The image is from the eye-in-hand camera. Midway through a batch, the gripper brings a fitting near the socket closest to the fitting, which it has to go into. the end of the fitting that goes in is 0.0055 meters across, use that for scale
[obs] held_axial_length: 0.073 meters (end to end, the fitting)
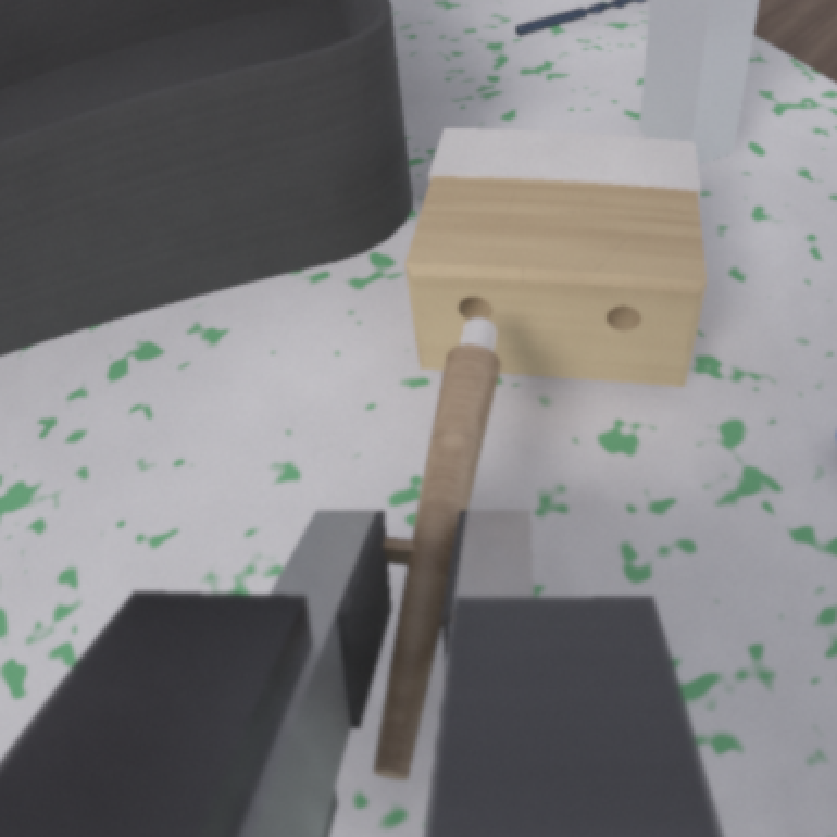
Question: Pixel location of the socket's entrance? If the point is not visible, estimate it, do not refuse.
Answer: (475, 309)
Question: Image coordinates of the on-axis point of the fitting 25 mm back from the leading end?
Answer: (454, 450)
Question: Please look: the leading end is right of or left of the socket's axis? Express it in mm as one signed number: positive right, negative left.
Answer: 1.6
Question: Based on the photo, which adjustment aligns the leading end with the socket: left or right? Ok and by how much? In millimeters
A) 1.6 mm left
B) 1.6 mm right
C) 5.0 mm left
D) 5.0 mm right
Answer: A
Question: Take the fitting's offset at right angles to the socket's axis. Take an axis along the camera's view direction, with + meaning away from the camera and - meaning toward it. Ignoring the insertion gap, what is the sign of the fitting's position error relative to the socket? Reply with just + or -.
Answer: -
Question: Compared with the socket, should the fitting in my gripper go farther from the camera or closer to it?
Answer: It should go farther from the camera.
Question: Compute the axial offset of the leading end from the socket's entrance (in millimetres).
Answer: 10.1
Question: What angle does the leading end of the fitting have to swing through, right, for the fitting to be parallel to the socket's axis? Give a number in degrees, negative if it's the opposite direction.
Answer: -1
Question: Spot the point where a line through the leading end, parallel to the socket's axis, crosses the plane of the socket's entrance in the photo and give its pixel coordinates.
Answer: (488, 289)
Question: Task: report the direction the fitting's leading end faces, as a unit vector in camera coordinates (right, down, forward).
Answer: [0.13, -0.84, 0.53]
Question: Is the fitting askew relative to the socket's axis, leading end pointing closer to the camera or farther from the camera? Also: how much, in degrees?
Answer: 2 degrees closer
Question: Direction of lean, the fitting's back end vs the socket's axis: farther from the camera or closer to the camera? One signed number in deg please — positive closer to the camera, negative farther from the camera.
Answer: -2
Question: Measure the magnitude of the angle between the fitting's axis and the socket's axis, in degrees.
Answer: 2
